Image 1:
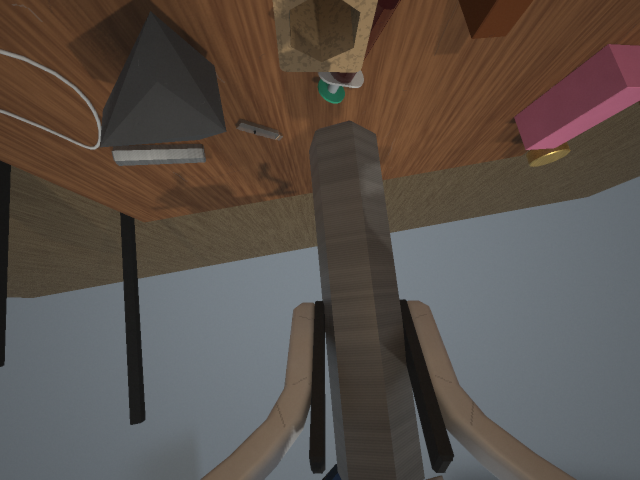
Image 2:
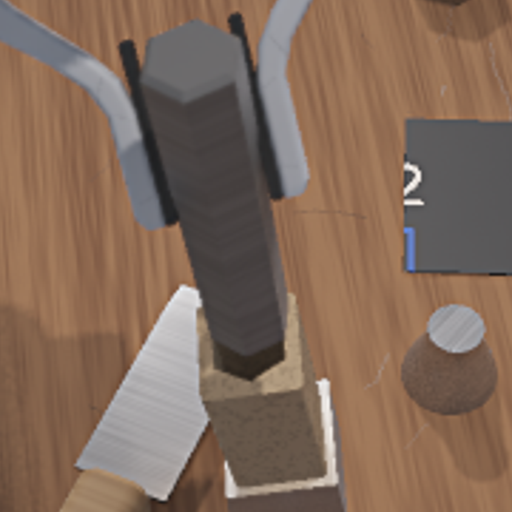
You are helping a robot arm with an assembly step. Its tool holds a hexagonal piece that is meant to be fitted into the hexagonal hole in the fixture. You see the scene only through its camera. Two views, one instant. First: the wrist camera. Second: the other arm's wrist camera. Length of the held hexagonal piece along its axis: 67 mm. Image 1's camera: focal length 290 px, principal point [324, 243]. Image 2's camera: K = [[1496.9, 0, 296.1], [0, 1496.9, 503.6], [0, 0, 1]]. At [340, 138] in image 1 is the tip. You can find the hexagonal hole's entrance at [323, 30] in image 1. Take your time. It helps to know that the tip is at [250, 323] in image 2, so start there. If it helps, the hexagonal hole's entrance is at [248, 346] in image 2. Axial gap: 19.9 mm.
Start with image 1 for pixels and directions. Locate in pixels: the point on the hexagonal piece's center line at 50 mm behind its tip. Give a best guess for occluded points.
[368, 376]
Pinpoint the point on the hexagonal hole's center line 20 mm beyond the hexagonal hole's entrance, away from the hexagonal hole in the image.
[328, 115]
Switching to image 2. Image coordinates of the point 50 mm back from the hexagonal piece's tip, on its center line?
[208, 137]
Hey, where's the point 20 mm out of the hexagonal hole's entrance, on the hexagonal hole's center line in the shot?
[229, 287]
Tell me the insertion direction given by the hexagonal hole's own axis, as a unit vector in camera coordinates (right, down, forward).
[0.14, 0.44, 0.89]
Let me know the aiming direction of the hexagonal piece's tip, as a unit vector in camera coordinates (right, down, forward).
[0.10, 0.44, 0.89]
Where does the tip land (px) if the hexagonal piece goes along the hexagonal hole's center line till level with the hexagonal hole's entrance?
[268, 380]
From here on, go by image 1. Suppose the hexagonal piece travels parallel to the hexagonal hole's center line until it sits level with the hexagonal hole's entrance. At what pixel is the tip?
[335, 63]
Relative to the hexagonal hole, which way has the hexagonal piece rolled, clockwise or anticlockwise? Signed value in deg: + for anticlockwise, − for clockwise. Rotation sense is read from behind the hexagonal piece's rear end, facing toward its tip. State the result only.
-9
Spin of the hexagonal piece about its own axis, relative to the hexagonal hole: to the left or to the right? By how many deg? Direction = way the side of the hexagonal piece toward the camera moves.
Right, 9°
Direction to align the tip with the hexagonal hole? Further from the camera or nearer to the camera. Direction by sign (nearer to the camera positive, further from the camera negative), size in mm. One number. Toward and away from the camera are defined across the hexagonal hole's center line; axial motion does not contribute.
9
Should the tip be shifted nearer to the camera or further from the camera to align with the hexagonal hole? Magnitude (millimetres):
Nearer, 9 mm
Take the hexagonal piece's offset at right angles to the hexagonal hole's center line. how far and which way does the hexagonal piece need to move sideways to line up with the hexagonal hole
2 mm left
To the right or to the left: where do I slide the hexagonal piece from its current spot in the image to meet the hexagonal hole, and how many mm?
To the left, 2 mm
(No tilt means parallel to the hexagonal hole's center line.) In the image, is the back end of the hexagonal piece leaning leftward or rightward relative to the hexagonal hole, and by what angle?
Rightward, 3°
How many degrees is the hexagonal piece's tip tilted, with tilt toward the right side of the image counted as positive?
-3°
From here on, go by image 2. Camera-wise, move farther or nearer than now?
Farther
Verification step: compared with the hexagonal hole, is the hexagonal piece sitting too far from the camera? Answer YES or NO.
NO
